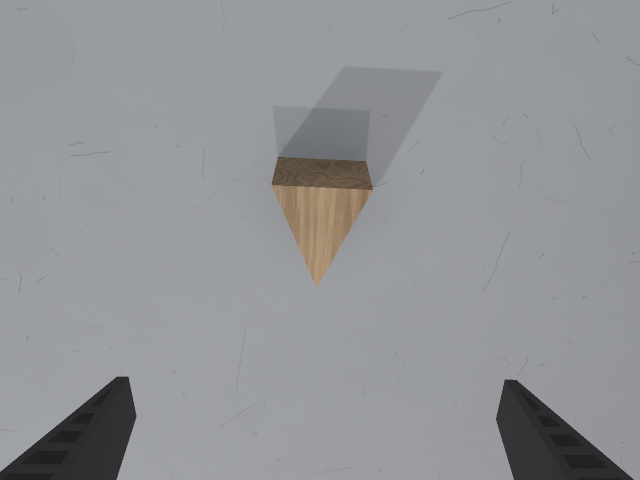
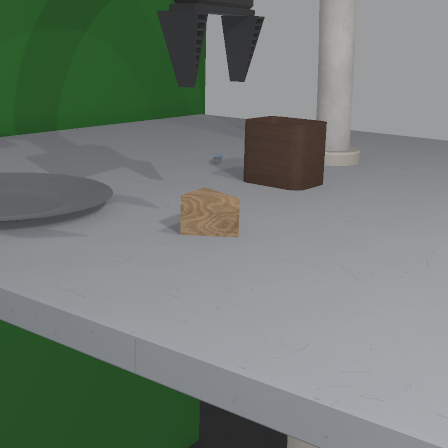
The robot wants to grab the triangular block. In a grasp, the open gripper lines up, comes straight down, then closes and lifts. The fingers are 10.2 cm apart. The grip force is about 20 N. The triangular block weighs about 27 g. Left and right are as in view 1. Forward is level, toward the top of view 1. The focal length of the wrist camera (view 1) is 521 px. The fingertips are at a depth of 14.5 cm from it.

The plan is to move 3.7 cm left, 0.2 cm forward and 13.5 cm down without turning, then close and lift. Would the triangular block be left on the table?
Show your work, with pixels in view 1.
Open fingertips: (144, 200) and (346, 202)
Their height above the table: 0.9 cm
Way in: a finger hits the triangular block at (356, 213).
Answer: Yes

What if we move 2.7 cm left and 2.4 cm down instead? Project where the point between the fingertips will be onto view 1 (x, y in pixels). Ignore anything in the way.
(233, 344)

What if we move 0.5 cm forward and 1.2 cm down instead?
(316, 356)
